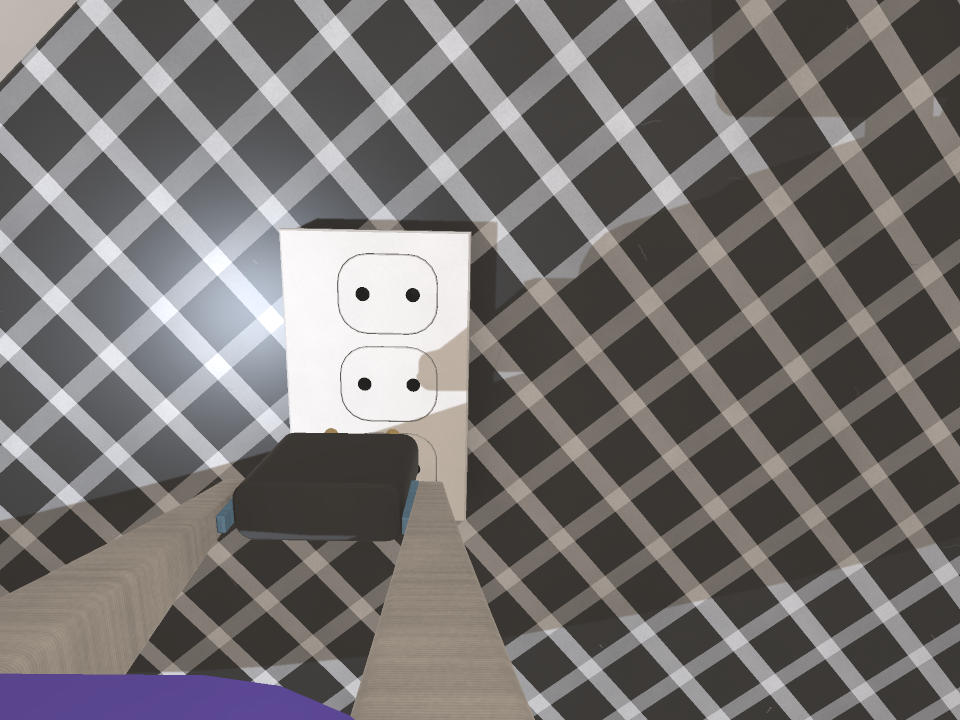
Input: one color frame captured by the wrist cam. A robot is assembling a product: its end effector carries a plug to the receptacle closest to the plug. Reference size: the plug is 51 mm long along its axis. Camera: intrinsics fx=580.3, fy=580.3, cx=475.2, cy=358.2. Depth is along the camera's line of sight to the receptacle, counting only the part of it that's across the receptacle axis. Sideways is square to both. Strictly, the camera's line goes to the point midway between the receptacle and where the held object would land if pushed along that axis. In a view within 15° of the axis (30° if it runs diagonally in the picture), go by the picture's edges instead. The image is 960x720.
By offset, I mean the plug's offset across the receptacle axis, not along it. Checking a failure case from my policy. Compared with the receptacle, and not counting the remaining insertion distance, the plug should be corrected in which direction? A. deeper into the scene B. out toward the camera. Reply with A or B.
B

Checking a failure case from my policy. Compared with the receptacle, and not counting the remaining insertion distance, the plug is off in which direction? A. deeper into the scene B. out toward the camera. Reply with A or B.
A

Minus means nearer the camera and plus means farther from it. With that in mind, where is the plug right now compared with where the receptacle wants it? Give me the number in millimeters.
+2.7 mm
